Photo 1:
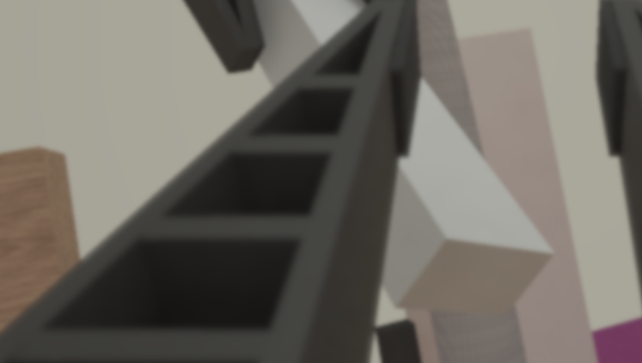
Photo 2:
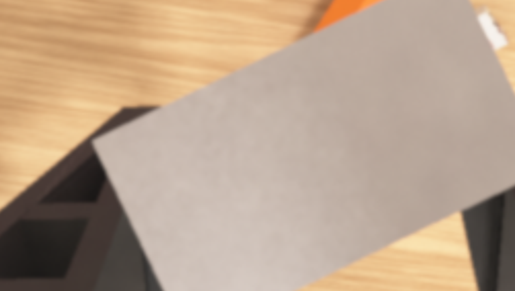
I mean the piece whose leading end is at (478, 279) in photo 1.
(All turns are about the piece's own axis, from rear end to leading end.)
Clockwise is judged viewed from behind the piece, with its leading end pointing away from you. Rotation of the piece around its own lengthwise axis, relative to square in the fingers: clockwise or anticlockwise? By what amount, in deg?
anticlockwise, 25°
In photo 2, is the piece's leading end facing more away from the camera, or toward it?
away
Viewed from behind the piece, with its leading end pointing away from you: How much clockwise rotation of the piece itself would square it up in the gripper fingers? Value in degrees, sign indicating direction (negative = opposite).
25
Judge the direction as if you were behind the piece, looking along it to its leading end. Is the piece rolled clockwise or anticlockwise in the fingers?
anticlockwise
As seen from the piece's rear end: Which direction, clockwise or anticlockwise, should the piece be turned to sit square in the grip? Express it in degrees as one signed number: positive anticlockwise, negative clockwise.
-25
